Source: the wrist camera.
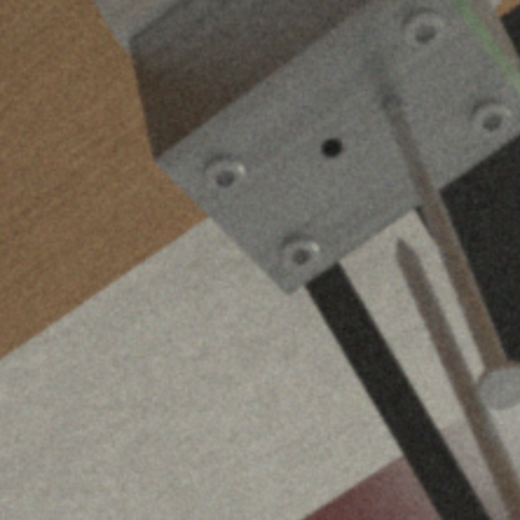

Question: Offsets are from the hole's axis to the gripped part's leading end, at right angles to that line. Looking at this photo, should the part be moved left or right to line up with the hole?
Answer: It should be moved left.
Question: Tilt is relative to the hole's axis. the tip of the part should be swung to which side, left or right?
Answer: right
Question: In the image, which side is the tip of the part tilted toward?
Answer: Left
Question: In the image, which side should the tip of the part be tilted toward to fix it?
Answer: Right
